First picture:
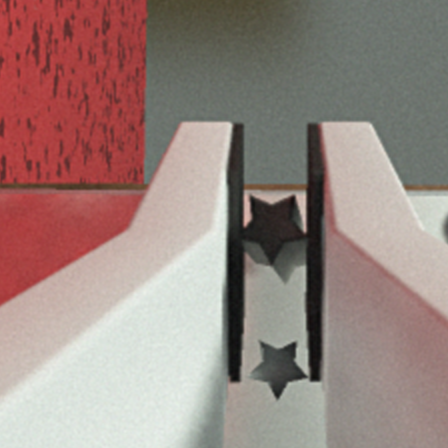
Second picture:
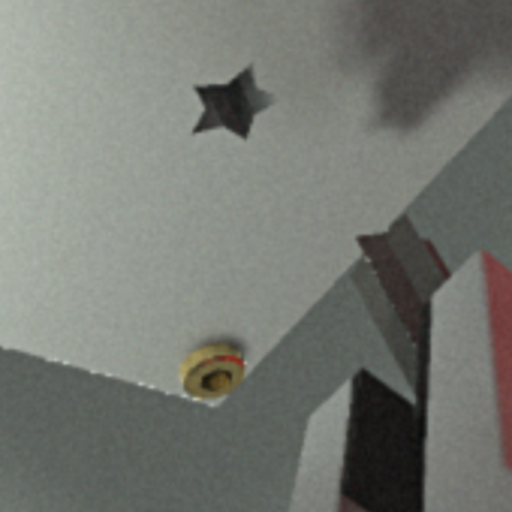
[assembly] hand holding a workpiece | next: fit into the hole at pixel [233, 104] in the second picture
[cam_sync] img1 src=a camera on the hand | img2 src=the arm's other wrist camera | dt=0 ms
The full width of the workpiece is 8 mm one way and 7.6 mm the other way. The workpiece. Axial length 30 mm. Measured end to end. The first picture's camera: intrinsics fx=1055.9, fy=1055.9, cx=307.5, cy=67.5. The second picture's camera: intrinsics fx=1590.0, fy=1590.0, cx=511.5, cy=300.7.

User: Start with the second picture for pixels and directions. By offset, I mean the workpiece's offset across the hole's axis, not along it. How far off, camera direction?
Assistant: 13.2 mm too far from the camera.

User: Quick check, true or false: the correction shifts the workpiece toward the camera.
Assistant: True

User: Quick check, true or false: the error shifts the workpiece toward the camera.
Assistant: False

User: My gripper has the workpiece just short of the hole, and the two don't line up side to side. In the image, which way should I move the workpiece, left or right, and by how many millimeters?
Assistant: Left, 6.5 mm

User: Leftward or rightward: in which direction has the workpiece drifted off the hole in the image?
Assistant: Rightward
